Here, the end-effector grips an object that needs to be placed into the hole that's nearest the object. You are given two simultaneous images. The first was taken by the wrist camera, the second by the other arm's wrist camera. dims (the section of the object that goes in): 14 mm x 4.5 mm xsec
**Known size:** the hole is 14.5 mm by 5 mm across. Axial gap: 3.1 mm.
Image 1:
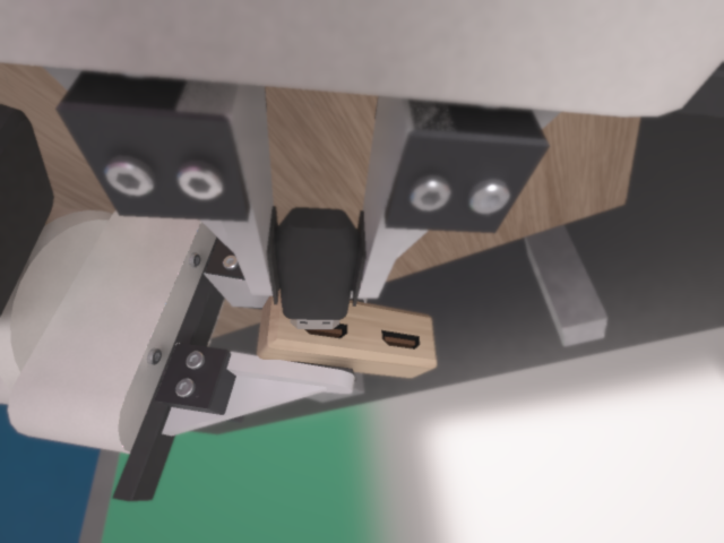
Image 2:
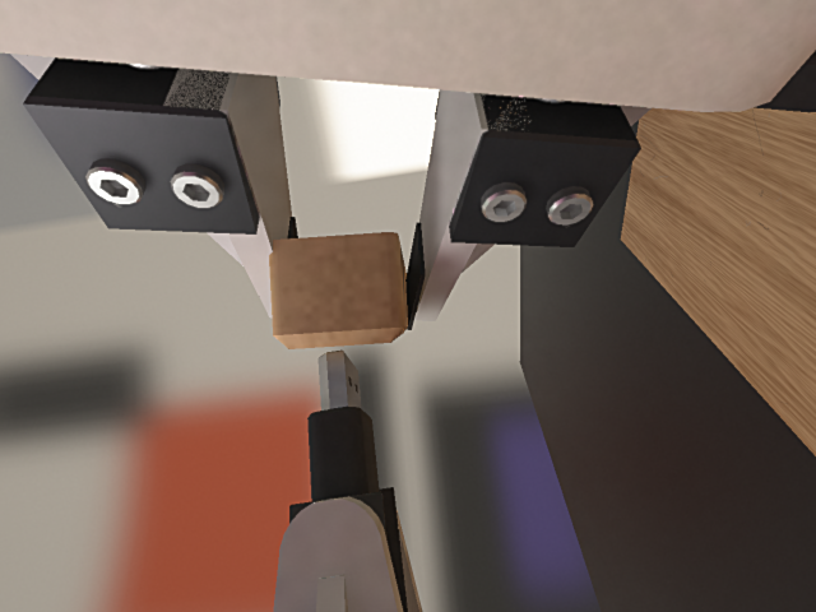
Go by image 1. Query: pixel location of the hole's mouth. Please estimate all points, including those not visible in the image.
(325, 328)

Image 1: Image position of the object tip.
(315, 322)

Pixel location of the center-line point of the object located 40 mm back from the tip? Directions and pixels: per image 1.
(317, 233)

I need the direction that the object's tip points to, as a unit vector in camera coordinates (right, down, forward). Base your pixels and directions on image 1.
[-0.12, 0.56, 0.82]

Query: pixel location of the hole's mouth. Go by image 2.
(340, 342)

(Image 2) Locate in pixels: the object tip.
(338, 362)

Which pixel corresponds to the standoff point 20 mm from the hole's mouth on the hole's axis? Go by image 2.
(347, 454)

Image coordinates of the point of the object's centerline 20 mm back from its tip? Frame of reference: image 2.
(348, 488)

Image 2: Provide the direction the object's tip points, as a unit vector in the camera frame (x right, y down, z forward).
[-0.13, -0.92, 0.36]

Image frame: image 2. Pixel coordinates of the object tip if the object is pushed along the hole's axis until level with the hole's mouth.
(337, 343)

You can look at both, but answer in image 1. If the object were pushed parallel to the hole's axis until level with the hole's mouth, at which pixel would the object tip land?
(311, 326)

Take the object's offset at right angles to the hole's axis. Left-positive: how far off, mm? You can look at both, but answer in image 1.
4.4 mm

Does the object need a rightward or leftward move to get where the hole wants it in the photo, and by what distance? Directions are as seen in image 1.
Rightward, 4.4 mm

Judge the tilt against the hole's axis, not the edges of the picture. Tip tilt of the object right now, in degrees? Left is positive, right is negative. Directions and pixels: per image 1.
-18.9°

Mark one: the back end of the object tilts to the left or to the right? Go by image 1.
left

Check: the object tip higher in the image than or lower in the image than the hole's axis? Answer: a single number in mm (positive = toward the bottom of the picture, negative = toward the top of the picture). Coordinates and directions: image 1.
-0.1

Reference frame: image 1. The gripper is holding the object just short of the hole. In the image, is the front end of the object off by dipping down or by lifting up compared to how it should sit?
down

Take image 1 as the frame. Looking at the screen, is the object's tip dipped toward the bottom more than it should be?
Yes

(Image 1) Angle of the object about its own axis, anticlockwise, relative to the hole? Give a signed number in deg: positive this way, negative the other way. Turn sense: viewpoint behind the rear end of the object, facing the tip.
0.0

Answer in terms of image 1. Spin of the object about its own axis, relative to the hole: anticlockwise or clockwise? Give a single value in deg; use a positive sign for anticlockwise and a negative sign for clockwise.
0.0
